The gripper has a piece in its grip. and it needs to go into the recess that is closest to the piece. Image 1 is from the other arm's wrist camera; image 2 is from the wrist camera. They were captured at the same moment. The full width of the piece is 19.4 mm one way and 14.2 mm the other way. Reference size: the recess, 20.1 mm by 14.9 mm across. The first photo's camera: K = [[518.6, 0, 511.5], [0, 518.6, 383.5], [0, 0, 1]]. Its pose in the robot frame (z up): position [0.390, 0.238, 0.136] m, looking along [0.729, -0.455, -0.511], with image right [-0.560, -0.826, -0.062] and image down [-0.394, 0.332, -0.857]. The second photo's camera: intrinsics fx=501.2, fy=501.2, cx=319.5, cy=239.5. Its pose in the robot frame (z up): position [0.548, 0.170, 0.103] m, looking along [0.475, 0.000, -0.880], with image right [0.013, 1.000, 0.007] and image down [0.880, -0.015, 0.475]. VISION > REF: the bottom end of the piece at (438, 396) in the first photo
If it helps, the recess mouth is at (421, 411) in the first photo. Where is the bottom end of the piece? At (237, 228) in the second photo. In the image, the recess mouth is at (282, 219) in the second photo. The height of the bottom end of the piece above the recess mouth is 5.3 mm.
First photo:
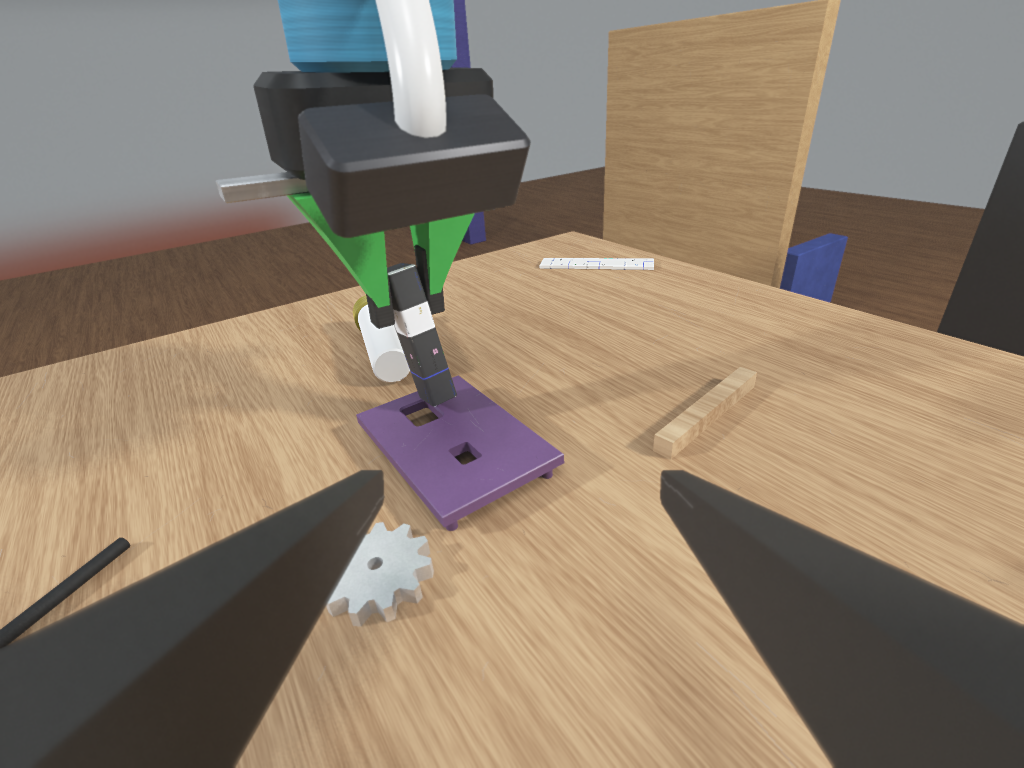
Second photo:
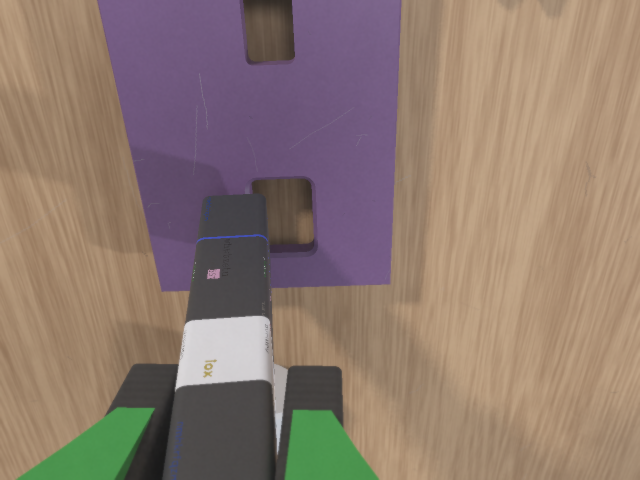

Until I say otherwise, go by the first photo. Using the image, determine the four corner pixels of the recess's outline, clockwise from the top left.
(399, 408), (425, 398), (444, 415), (417, 426)

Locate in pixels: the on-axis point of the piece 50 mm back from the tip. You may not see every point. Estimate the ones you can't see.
(406, 303)

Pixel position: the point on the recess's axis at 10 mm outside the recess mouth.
(418, 395)

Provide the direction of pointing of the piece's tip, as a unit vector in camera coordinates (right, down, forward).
[0.24, 0.88, 0.41]

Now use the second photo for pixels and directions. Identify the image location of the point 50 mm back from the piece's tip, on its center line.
(229, 420)

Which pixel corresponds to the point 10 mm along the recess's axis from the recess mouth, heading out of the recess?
(279, 238)

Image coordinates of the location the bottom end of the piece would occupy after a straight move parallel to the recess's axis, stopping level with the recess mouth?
(240, 218)

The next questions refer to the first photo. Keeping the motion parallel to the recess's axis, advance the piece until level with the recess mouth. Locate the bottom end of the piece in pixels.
(439, 405)

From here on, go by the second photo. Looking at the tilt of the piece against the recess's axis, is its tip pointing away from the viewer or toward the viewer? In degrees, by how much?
toward, 9 degrees

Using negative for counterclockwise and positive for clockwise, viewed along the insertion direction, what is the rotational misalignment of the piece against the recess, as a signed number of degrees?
+2°

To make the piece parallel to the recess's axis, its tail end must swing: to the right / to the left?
left
